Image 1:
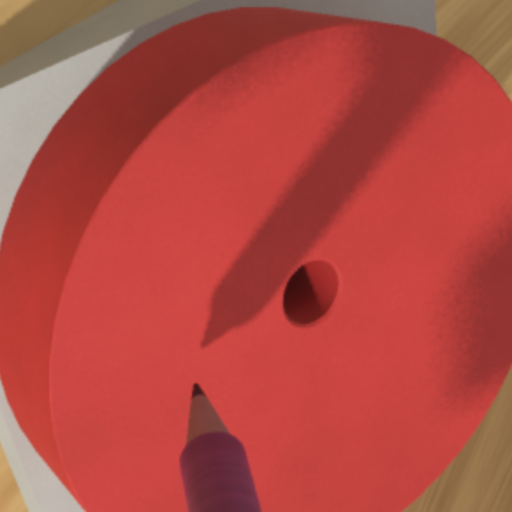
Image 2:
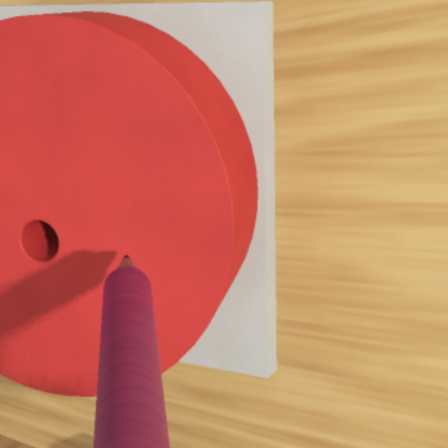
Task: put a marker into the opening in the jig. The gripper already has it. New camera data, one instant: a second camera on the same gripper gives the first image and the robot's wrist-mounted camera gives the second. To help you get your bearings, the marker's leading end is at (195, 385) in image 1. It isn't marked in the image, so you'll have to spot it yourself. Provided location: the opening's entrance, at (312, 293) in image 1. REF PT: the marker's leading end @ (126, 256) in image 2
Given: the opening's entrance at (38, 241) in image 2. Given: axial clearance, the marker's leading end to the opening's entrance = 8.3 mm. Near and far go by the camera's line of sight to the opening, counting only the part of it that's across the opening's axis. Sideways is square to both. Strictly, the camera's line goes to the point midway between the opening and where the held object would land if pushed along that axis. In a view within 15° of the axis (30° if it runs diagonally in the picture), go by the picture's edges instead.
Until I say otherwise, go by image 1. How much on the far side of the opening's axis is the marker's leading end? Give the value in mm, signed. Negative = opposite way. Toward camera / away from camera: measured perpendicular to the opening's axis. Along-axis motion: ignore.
-19
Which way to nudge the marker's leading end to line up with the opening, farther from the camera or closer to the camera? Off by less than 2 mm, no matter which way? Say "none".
farther
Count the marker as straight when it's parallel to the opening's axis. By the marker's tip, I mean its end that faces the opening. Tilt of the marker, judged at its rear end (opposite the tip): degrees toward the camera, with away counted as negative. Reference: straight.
11.9°
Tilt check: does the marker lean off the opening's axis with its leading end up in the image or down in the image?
up
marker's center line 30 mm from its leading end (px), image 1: (216, 476)
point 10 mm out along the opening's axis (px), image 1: (340, 308)
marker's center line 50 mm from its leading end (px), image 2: (128, 334)
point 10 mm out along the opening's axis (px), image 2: (23, 252)
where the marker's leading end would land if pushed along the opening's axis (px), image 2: (136, 246)
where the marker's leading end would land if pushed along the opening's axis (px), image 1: (177, 370)
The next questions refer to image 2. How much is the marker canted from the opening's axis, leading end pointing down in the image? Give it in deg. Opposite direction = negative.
-12.1
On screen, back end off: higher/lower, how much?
Lower, 12.1°
